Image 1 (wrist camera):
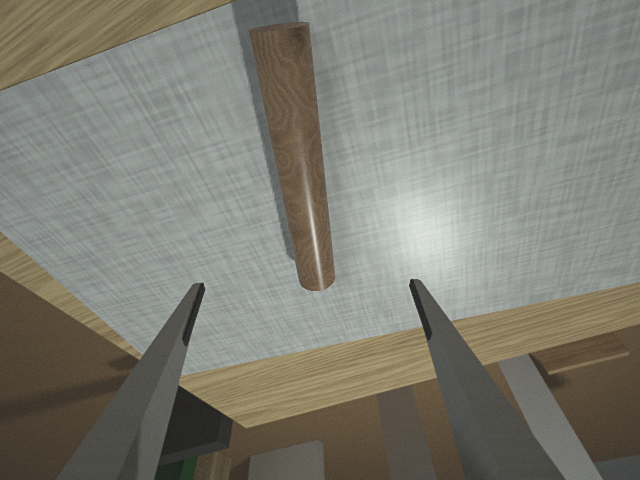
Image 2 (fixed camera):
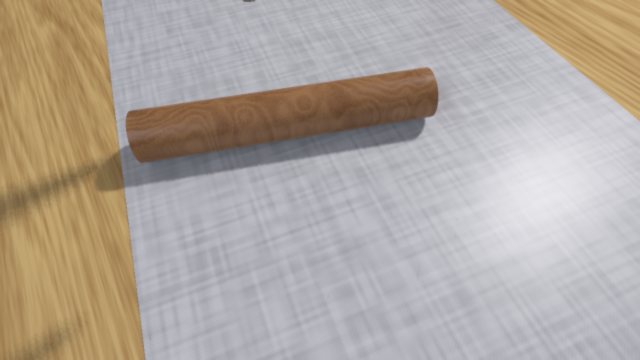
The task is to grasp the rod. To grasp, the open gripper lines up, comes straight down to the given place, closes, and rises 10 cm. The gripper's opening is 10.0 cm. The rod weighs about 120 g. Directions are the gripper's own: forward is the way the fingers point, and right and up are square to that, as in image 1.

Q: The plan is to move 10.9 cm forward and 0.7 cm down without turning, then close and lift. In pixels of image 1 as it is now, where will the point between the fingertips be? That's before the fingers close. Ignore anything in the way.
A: (306, 186)

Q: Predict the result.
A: It's held firmly, and lifts cleanly.
